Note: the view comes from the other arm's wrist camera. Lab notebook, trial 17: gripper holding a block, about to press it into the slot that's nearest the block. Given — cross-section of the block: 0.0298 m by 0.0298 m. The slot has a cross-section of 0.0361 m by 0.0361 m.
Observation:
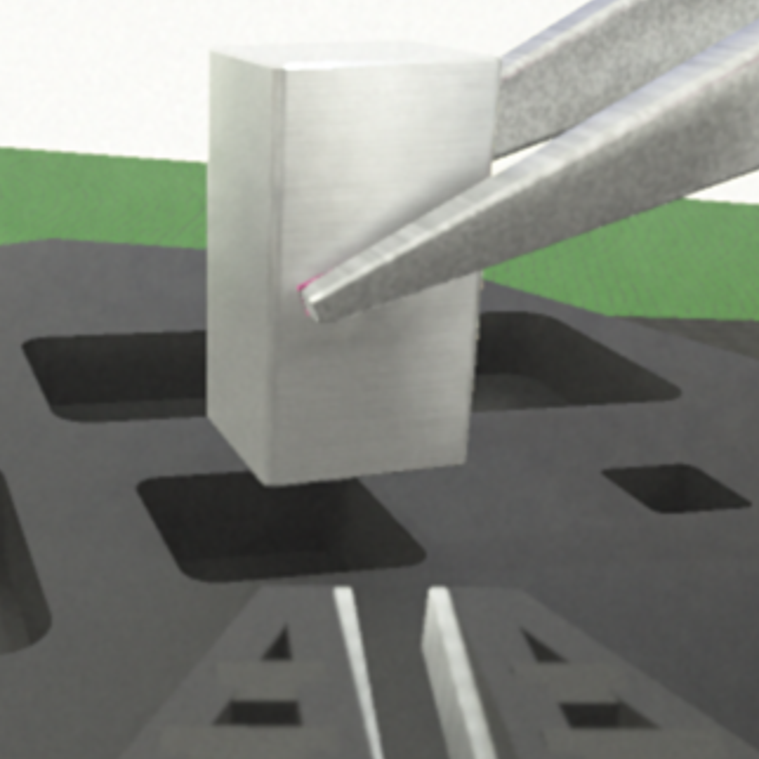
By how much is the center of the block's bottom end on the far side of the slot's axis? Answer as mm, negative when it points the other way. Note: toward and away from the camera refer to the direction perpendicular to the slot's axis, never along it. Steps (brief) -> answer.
Tip at (330, 439), slot at (274, 518)
Gap along the axis ≈ 12.0 mm
Pushed straight in, it lands at (323, 513)
Its miss has a component of 9.5 px away from the camera
Scale that way ≈ 2.82 px/mm
Offset = 9.5 / 2.82 = 3.4 mm
Final answer: 3.4

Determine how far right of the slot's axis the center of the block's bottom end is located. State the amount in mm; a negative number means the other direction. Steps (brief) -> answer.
Tip at (330, 439), slot at (274, 518)
Gap along the axis ≈ 12.0 mm
Pushed straight in, it lands at (323, 513)
Its miss has a component of 47.8 px right
Scale that way ≈ 6.73 px/mm
Offset = 47.8 / 6.73 = 7.1 mm
Final answer: 7.1

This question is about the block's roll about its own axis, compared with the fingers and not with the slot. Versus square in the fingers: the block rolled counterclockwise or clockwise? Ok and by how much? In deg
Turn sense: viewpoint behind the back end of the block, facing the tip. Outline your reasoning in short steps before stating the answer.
Across its tip, its midline runs from (232, 449) to (424, 429)
Square in the fingers, that would run from (231, 448) to (425, 430)
So it's rolled about 2° counterclockwise
Final answer: Counterclockwise, 2°

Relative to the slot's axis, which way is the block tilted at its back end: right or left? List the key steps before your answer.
Tip at (330, 439)
50 mm back along its center line: (346, 79)
If it were straight, that would be at (364, 80)
The difference has a component of 18.4 px left
At about 7.76 px/mm, that's 18.4 / 7.76 = 2.4 mm
Its back end leans asin(2.4 / 50) = 3° that way, so its tip points right
Final answer: Left

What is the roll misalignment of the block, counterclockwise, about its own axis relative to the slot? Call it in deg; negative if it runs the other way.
0

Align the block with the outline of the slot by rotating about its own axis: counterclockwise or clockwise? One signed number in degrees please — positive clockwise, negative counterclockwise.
0

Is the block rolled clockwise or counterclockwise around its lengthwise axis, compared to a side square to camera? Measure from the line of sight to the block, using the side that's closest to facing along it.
Counterclockwise

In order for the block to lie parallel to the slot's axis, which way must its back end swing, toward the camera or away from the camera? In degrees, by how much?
0°

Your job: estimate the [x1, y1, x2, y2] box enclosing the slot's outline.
[129, 464, 438, 586]

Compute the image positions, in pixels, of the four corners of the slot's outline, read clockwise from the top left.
(129, 478), (344, 464), (438, 564), (188, 586)

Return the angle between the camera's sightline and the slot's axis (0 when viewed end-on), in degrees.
65°

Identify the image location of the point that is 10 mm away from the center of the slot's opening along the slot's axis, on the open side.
(279, 456)

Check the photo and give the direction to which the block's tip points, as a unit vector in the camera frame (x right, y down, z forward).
[0.01, 0.91, 0.42]

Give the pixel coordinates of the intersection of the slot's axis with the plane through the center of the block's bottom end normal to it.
(280, 443)

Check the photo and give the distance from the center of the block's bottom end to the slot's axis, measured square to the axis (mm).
7.9 mm
